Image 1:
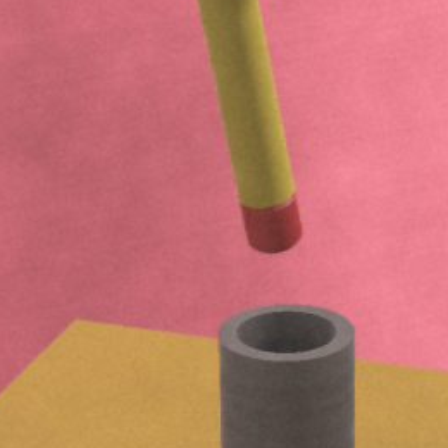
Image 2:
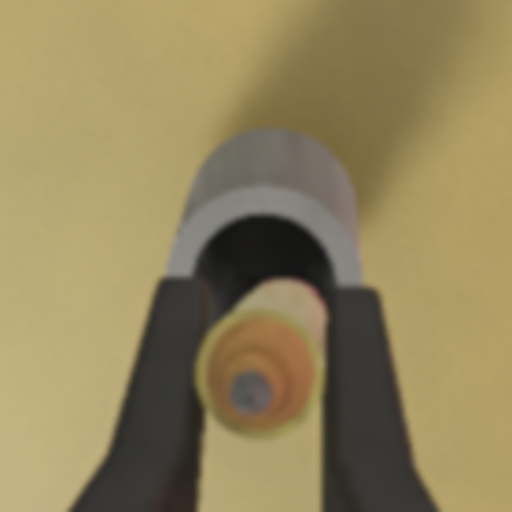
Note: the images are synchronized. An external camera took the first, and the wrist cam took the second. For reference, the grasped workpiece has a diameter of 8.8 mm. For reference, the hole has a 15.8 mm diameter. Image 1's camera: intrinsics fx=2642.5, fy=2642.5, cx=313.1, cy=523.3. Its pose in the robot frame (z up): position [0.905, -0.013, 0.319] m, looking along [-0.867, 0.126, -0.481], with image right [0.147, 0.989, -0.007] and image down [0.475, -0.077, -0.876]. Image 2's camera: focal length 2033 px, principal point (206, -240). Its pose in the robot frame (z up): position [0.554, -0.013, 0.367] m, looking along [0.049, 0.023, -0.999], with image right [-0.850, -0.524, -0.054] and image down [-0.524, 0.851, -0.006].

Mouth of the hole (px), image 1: (286, 331)
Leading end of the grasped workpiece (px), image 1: (276, 241)
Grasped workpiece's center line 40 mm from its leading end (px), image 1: (229, 9)
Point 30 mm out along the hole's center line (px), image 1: (284, 151)
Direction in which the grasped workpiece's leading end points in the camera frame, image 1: [0.16, 0.79, 0.60]
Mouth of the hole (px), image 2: (263, 285)
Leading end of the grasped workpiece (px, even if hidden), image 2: (284, 323)
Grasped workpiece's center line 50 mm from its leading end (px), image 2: (268, 356)
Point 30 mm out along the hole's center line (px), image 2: (255, 366)
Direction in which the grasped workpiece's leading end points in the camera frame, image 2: [0.06, 0.22, 0.97]
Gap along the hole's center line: 14.4 mm
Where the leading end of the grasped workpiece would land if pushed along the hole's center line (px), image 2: (286, 287)
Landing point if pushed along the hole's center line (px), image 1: (277, 326)

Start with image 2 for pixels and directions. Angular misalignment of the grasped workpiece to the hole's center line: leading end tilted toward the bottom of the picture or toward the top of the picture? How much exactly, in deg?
Down, 12 degrees

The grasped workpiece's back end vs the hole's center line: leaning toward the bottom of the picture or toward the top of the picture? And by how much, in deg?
Up, 12 degrees

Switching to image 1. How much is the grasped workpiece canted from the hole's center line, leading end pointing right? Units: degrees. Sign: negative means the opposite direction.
9

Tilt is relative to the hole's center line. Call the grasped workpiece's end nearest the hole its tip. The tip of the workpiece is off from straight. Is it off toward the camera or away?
away

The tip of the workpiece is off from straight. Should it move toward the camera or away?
toward
